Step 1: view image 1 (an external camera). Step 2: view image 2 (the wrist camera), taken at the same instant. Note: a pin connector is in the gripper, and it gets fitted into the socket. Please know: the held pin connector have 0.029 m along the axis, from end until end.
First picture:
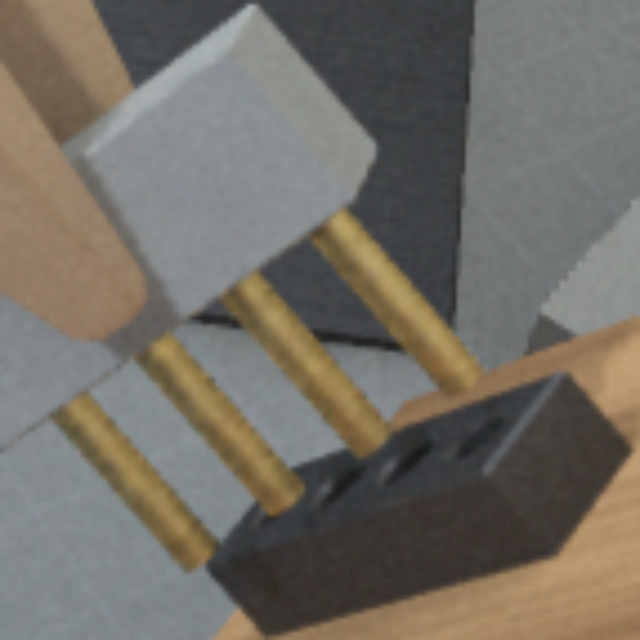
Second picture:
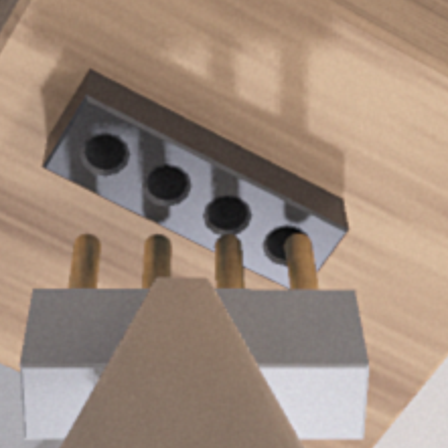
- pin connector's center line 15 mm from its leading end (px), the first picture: (189, 308)
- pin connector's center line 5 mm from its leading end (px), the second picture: (193, 269)
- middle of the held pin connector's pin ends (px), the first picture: (330, 471)
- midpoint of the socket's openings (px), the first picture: (373, 470)
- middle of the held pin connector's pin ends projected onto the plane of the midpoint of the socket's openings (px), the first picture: (357, 503)
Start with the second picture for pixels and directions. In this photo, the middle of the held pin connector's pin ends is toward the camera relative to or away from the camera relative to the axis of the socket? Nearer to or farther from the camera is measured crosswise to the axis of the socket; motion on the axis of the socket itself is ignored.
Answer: away
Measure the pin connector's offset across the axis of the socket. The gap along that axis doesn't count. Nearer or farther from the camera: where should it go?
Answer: nearer
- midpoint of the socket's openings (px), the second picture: (197, 200)
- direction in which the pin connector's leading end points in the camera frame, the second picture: [0.00, -0.45, 0.89]
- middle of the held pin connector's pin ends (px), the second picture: (193, 245)
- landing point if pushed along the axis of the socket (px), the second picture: (193, 232)
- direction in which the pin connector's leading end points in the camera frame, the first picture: [0.65, 0.76, 0.08]
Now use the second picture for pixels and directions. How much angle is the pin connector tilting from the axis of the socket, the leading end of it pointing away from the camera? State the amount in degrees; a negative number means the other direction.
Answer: 0
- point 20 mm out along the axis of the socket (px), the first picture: (188, 256)
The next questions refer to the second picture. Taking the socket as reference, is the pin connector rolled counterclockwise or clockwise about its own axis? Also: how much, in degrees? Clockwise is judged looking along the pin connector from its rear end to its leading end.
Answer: counterclockwise, 30°
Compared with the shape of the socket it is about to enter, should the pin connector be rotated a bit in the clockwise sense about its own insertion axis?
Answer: Yes
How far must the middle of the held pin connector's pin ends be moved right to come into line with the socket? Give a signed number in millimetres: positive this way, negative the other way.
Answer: 0.5
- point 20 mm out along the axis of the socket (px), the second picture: (198, 299)
